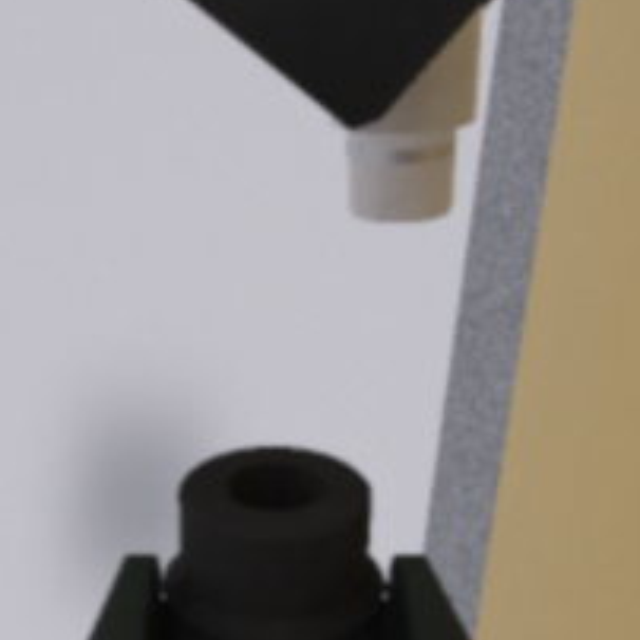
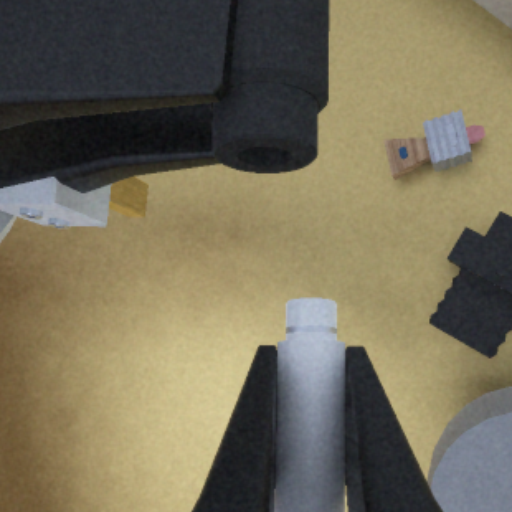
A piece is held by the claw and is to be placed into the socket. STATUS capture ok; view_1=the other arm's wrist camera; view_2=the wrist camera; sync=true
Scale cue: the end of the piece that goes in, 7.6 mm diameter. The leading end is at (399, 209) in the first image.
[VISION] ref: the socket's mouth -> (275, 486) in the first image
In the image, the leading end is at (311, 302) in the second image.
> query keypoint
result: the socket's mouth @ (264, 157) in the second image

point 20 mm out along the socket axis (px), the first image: (280, 225)
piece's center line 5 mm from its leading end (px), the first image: (401, 136)
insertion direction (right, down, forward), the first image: [0.00, 0.86, 0.52]
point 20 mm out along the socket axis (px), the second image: (263, 296)
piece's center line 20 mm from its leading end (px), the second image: (310, 435)
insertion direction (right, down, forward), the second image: [0.01, -1.00, 0.06]
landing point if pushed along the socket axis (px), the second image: (312, 173)
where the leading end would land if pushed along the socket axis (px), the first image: (382, 459)
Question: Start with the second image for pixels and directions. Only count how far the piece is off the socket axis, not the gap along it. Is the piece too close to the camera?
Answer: No.
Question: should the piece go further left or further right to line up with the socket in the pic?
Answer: further left
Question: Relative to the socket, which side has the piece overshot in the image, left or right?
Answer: Right
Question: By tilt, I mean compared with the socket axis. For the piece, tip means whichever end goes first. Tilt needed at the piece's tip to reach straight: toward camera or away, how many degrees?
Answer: Toward, 2°
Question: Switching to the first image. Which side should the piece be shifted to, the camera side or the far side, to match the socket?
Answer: The camera side, 5.2 mm.
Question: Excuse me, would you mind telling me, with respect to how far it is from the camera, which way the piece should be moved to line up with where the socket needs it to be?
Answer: Nearer the camera
